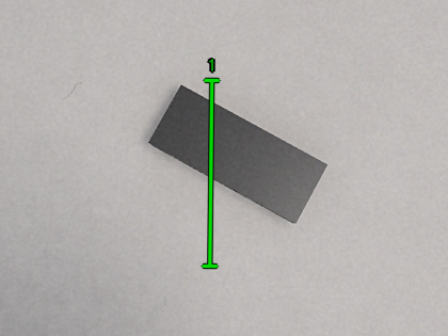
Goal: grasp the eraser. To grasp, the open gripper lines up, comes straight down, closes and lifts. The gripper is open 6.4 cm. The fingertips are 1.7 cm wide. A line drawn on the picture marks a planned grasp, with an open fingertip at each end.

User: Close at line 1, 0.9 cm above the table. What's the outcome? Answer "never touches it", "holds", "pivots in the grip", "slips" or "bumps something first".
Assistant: holds
